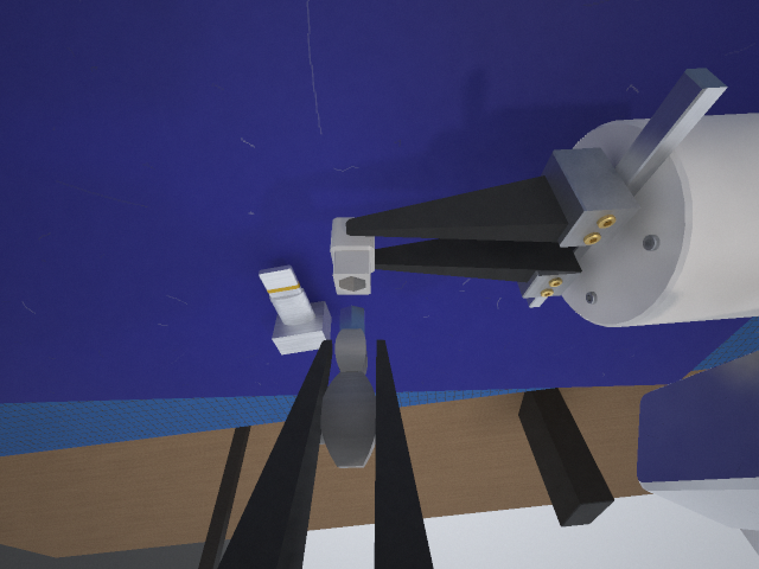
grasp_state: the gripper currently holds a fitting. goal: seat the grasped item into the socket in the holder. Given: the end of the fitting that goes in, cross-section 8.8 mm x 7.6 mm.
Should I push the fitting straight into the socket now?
Yes. It's lined up and straight, so guide it straight in.
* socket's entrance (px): [352, 284]
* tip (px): [352, 311]
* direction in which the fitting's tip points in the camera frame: [-0.03, -0.86, 0.51]
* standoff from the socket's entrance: 10.2 mm
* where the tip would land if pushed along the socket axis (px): [353, 284]
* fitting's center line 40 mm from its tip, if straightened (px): [348, 447]
